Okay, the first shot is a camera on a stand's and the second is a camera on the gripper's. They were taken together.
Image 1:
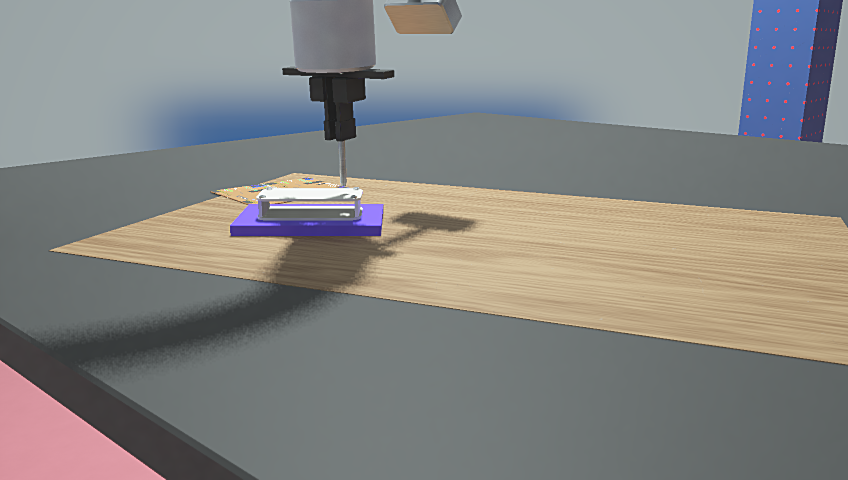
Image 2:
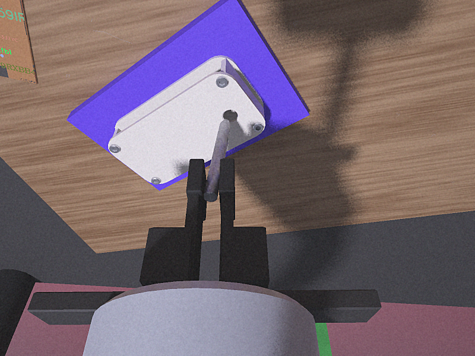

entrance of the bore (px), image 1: [344, 194]
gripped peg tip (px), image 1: [343, 186]
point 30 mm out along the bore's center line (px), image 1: [344, 159]
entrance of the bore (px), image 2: [230, 116]
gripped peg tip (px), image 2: [225, 122]
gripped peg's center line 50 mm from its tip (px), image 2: [211, 190]
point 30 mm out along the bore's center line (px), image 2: [230, 155]
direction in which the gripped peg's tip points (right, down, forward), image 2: [0.09, -0.67, 0.73]
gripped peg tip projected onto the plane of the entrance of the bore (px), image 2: [226, 114]
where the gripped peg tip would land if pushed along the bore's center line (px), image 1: [343, 193]
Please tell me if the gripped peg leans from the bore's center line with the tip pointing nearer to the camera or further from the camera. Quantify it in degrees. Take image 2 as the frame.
further, 4°
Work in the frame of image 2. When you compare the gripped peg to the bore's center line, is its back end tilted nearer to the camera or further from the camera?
nearer
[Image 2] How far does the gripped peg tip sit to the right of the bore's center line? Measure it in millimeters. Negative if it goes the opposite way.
-2.3
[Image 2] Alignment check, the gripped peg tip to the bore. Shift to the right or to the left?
right
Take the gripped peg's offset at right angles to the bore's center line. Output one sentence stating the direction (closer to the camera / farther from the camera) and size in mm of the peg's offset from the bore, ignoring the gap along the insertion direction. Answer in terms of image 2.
The peg is 1.4 mm closer to the camera.
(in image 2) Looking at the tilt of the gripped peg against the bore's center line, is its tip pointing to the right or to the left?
right
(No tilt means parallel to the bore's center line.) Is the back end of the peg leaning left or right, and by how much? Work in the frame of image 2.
Left, 6°
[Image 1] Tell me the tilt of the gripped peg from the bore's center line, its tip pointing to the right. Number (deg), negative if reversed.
1
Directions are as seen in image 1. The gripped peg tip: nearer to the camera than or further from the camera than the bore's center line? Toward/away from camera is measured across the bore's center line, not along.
further
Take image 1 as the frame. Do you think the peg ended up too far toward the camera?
No
